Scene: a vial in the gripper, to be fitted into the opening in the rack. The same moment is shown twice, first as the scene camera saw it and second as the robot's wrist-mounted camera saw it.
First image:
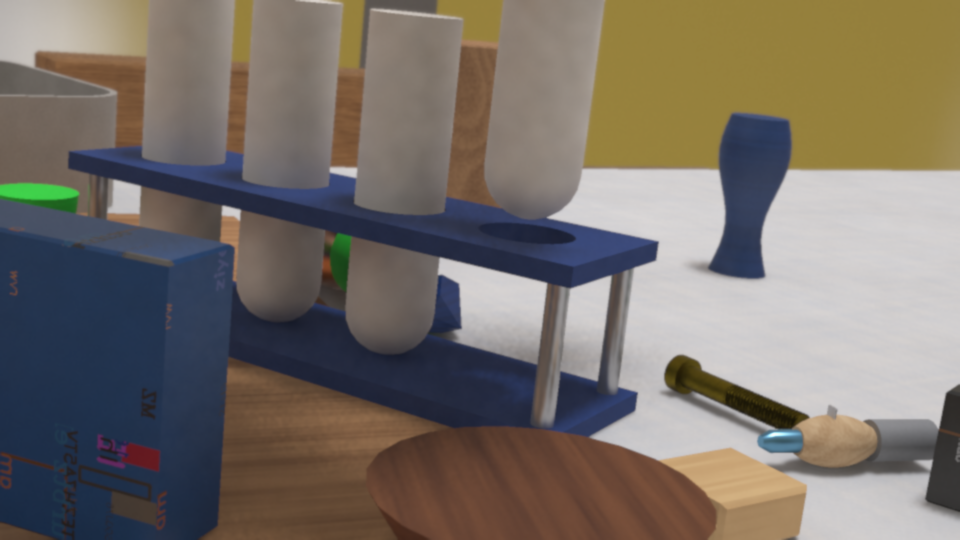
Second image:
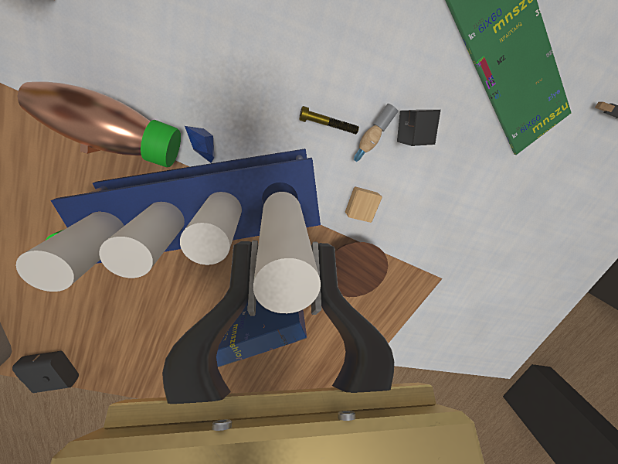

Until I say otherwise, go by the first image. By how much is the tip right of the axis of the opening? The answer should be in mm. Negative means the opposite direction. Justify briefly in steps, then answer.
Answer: Tip at (527, 217), opening at (527, 233)
Gap along the axis ≈ 3.8 mm
Pushed straight in, it lands at (525, 234)
Its miss has a component of 1.7 px left
Scale that way ≈ 4.49 px/mm
Offset = 1.7 / 4.49 = 0.4 mm
Final answer: -0.4
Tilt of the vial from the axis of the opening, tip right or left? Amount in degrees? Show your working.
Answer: Tip at (527, 217)
30 mm back along its center line: (543, 81)
If it were straight, that would be at (542, 81)
The difference has a component of 1.3 px right
At about 4.63 px/mm, that's 1.3 / 4.63 = 0.3 mm
Its back end leans asin(0.3 / 30) = 1° that way, so its tip points left
Final answer: 1 degree left
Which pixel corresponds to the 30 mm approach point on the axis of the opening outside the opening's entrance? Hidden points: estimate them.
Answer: (542, 98)
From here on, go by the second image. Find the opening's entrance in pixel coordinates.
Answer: (280, 200)
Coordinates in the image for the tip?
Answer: (281, 204)
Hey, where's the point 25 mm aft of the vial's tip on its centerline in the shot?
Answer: (282, 220)
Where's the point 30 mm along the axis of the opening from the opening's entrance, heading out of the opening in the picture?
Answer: (281, 219)
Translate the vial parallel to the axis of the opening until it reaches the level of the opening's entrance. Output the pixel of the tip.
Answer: (281, 202)
